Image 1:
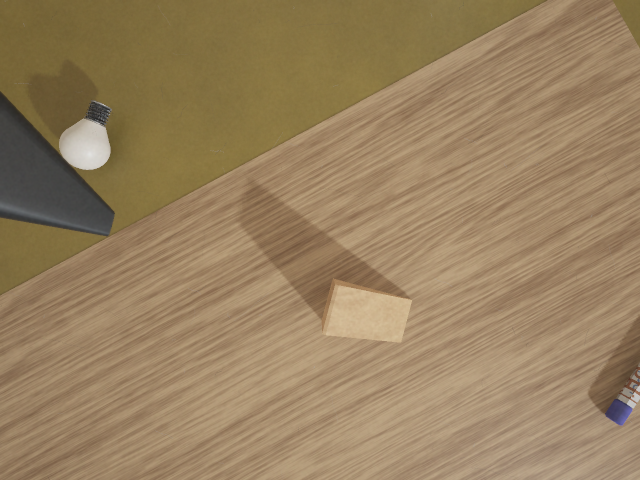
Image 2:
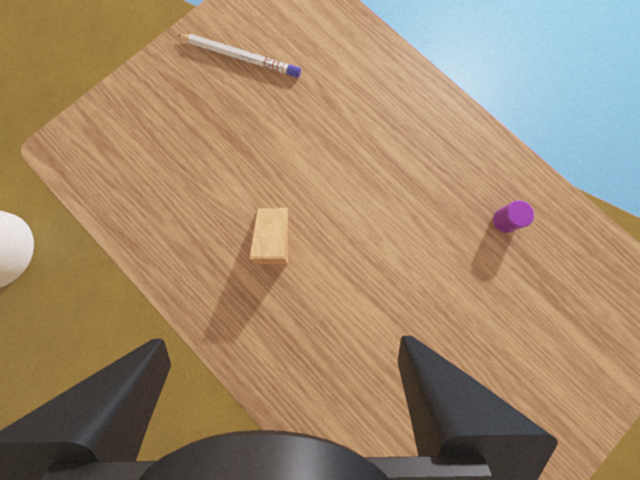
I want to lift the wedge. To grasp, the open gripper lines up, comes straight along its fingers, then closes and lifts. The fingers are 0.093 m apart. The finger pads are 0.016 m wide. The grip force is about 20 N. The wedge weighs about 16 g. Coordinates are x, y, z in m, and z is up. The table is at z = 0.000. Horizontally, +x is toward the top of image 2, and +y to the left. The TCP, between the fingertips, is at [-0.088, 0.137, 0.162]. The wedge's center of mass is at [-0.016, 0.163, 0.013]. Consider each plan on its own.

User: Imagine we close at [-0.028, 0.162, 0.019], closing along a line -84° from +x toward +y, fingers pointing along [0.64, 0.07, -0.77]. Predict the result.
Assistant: It's held firmly, and lifts cleanly.

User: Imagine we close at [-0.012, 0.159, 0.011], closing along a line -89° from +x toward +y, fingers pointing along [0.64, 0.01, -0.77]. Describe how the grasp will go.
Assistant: It's held firmly, and lifts cleanly.

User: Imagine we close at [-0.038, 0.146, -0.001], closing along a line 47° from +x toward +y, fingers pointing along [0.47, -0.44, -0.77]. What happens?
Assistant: A finger hits the table on the way in.

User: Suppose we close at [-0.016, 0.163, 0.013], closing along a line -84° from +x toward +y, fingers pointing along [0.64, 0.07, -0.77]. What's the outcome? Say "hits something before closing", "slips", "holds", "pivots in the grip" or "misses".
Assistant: holds

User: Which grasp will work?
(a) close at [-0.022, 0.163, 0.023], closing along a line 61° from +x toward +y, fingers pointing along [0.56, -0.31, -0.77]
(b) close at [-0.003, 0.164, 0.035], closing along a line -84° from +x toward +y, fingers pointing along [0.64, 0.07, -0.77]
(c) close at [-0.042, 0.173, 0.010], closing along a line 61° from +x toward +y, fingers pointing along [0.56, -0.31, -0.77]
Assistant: (a)

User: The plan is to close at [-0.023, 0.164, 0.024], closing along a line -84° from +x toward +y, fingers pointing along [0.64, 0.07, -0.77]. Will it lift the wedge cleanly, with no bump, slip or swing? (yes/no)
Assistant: yes

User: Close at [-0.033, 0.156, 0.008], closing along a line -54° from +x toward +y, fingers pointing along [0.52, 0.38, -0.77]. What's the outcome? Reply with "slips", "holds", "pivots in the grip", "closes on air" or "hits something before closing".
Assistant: slips

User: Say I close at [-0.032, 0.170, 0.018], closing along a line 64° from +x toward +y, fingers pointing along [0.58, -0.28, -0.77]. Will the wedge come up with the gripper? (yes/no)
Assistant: no

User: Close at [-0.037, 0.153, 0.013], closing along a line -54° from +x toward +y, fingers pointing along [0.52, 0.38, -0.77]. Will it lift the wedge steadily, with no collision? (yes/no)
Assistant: no

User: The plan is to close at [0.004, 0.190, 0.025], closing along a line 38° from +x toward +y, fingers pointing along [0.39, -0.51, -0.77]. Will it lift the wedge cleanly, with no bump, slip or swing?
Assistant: No
